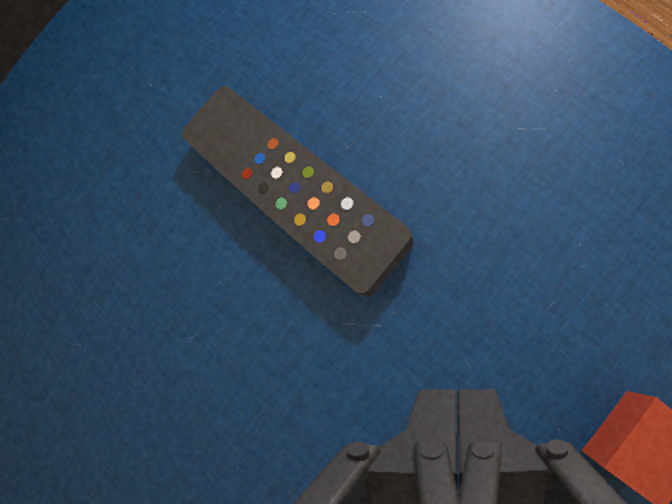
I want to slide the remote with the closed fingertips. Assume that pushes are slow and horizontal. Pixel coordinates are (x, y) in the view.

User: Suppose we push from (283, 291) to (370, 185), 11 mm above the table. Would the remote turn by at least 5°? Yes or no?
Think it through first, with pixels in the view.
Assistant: In the view, it goes mostly up.
The center of mass is at (286, 181).
The push's line passes right of the center of mass.
Pushing up, right of the center of mass, turns it counterclockwise.
Answer: Yes
